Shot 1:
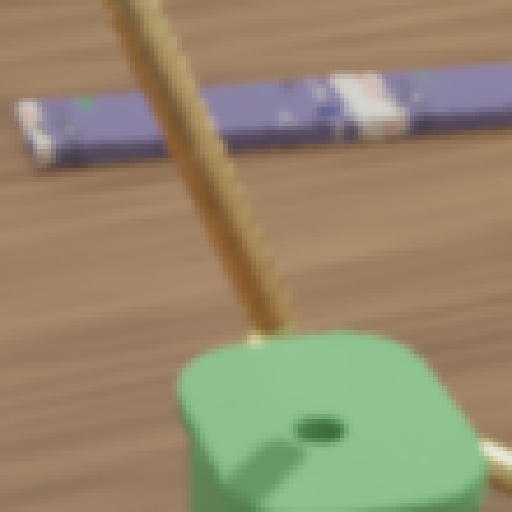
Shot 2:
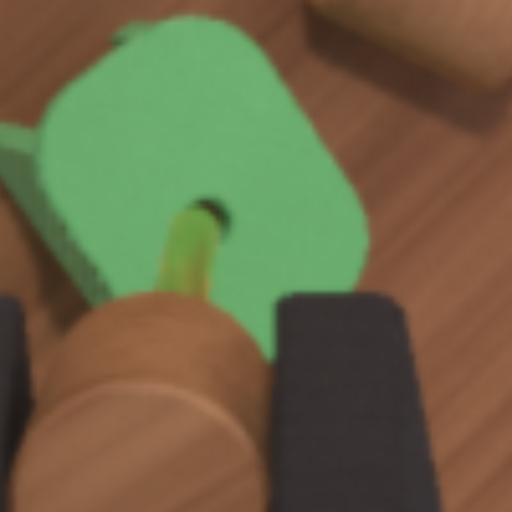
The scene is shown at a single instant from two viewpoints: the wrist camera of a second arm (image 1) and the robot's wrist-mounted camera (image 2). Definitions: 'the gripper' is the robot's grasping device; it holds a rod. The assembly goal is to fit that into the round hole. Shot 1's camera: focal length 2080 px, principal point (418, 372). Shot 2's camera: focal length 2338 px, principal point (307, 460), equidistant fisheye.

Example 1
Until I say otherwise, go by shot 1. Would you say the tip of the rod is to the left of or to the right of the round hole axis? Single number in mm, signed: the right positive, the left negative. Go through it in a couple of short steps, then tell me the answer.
Tip at (277, 326), round hole at (320, 428)
Gap along the axis ≈ 9.6 mm
Pushed straight in, it lands at (276, 417)
Its miss has a component of 44.0 px to the left
Scale that way ≈ 10.8 px/mm
Offset = 44.0 / 10.8 = 4.1 mm
Final answer: -4.1

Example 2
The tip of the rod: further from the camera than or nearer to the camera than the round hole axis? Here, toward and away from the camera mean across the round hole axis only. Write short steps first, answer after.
Shot 1: tip at (277, 326), round hole at (320, 428)
Shot 2: tip at (194, 230), round hole at (207, 225)
Let g be the gap along the axis, d the offset away from shot 1's camera, and s the offset to the right in shot 1
s ≈ -4.1 mm
In shot 1 it looks 9.2 mm out along the axis: 0.86 g + 0.51 d + 0.01 s = 9.2
In shot 2 it looks 0.8 mm across the axis (down is positive): -0.82 d - 0.58 s = 0.8
Solving: g = 9.6 mm, d = 1.9 mm
Final answer: Further

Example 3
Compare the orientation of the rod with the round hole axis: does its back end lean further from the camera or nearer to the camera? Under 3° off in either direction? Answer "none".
none
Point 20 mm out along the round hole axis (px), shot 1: (324, 232)
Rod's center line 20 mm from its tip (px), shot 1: (190, 137)
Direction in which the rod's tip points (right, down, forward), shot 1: [0.34, 0.81, 0.49]
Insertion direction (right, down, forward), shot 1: [-0.04, 0.87, 0.49]
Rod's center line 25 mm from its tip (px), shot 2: (179, 304)
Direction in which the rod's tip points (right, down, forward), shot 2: [0.00, -0.33, 0.95]
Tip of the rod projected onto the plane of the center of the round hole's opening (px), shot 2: (162, 221)
